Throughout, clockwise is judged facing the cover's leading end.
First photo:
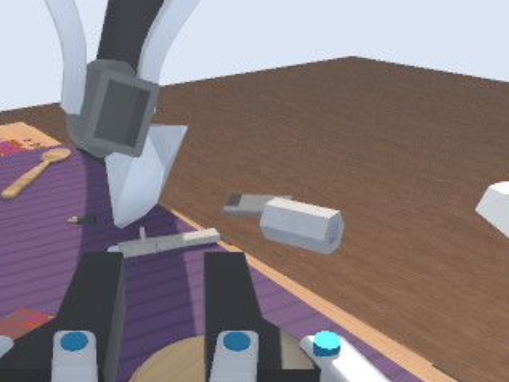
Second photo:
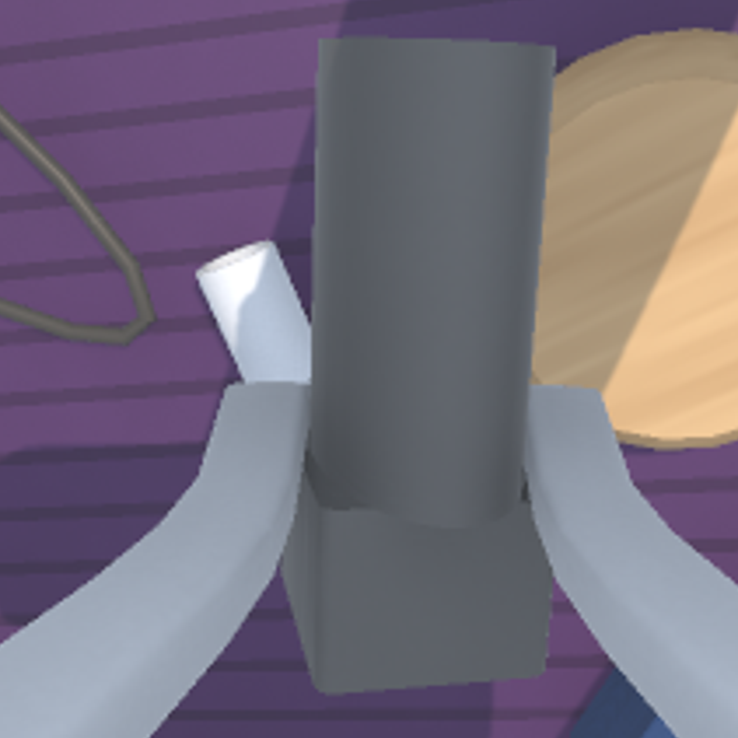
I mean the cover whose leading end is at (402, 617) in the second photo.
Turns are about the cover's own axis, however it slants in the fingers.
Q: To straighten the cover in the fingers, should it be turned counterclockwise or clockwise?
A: counterclockwise
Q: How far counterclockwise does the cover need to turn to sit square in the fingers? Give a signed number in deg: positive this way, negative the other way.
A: 13
